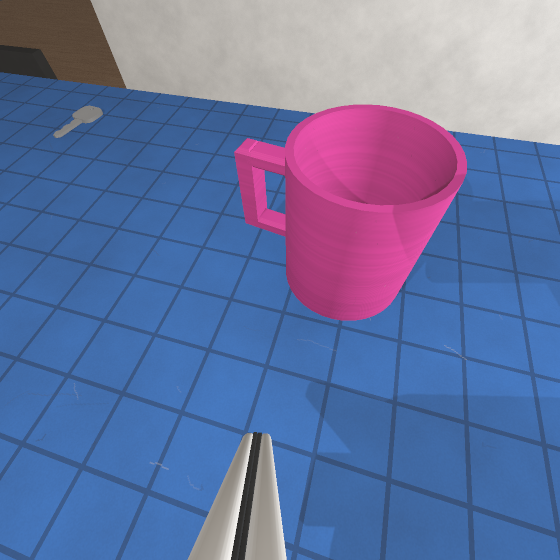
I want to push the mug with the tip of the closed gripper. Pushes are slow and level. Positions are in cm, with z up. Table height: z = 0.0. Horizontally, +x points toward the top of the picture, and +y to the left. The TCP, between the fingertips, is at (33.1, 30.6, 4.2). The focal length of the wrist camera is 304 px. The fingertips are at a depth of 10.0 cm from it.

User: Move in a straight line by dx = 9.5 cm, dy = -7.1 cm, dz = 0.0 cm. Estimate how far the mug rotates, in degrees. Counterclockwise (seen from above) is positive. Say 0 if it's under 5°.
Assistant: 41
